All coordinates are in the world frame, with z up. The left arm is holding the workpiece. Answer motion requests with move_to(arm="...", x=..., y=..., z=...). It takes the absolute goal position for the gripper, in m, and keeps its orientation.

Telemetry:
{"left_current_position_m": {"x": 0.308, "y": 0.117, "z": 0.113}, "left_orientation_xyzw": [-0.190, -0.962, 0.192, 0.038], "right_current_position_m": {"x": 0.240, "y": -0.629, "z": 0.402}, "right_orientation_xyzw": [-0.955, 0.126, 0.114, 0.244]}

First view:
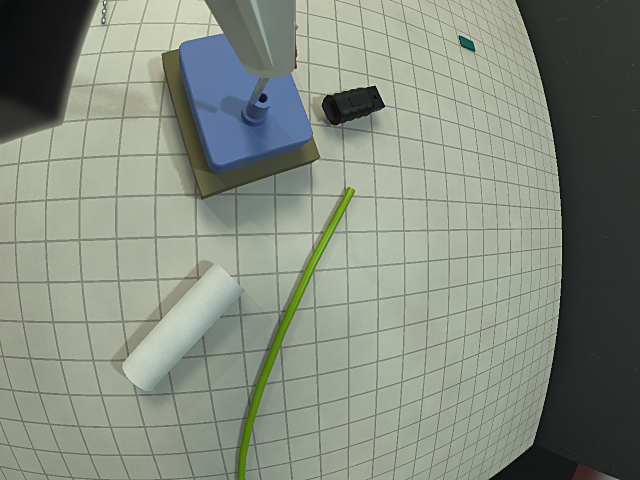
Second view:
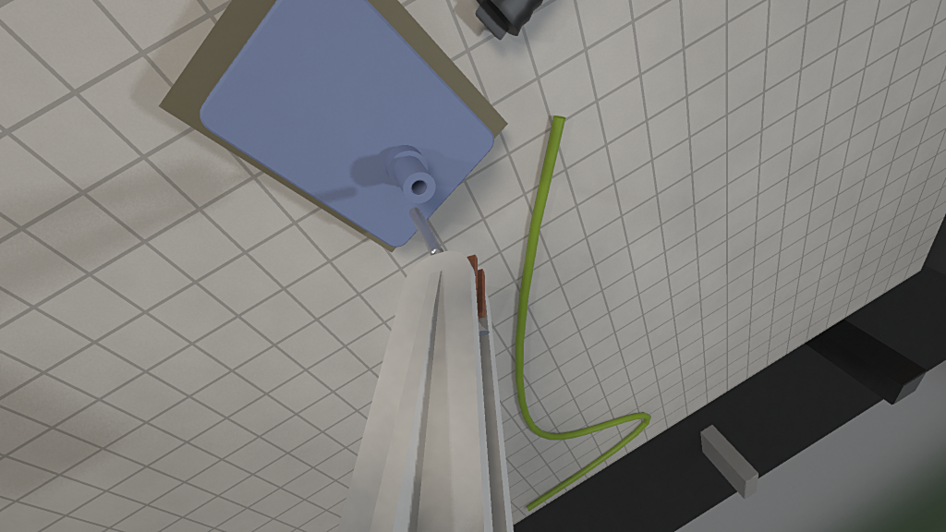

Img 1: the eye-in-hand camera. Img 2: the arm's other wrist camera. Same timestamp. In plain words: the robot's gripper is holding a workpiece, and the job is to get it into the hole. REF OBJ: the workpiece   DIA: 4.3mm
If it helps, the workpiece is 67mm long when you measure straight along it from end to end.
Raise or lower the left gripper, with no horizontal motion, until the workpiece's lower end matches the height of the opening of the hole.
move_to(arm="left", x=0.308, y=0.117, z=0.108)
